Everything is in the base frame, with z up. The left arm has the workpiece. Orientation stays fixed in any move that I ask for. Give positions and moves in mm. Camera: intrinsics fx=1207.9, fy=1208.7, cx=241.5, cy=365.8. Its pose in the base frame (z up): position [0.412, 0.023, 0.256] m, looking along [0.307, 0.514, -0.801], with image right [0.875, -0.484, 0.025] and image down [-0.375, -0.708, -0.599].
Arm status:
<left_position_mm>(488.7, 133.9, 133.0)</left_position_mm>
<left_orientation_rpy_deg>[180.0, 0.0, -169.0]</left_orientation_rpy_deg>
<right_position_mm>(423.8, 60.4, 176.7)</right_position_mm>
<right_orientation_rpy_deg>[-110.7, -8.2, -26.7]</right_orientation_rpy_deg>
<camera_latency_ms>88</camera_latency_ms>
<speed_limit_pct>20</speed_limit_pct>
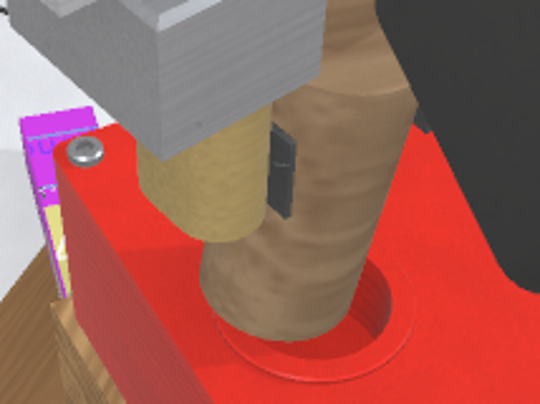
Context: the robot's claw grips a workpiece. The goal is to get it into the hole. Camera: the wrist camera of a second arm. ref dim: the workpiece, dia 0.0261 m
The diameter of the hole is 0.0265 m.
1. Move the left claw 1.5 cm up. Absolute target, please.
(488.7, 133.9, 148.0)
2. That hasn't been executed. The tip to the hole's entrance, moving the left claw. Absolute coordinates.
(493.8, 129.8, 130.3)
